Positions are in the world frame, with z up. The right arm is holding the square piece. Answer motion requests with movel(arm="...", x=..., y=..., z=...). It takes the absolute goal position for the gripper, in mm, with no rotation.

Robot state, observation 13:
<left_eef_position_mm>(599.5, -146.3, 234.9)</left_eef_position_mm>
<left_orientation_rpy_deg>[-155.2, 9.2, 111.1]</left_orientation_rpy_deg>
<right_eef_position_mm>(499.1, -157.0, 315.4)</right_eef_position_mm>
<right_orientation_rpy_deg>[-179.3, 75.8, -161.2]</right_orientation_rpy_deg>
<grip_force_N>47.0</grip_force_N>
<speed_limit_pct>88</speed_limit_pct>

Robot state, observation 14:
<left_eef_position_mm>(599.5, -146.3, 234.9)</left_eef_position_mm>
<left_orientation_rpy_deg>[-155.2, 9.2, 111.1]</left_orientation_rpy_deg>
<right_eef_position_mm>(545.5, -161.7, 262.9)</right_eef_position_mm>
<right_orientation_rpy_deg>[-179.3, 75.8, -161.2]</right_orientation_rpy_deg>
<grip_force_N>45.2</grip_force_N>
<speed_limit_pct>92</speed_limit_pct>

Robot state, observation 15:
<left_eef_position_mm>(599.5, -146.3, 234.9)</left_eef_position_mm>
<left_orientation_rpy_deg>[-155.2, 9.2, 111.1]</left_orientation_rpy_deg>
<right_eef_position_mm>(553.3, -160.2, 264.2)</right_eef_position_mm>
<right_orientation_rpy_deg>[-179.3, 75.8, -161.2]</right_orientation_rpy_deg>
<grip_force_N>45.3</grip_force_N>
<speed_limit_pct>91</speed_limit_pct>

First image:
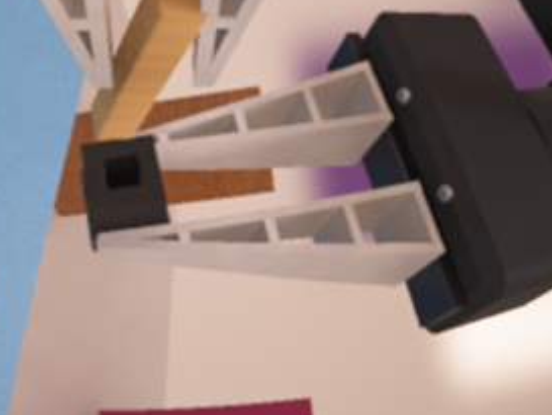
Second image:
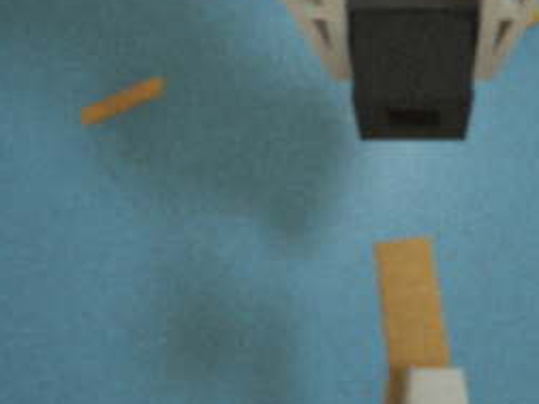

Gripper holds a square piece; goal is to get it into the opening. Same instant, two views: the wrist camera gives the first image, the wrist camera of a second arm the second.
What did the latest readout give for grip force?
45.3 N
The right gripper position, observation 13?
(499.1, -157.0, 315.4)
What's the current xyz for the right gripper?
(553.3, -160.2, 264.2)
